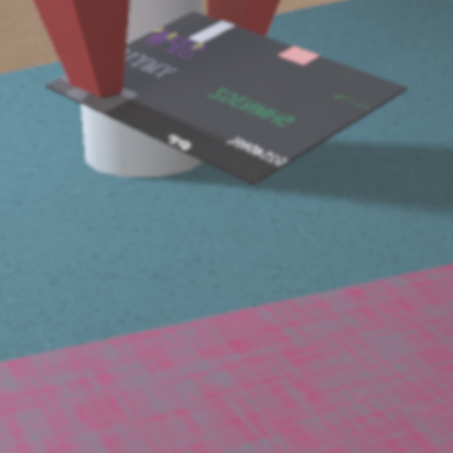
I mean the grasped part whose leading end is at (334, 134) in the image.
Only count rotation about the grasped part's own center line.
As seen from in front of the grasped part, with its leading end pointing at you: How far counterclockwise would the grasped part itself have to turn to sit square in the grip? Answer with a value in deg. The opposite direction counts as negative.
-15.6

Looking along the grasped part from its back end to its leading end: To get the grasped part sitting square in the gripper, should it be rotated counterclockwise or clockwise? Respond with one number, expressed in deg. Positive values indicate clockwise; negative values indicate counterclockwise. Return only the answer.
-15.6

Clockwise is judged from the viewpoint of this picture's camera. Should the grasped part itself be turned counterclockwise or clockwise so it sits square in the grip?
Clockwise

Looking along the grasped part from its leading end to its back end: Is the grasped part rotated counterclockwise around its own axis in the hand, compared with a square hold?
Yes

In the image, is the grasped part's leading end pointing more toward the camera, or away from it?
Toward
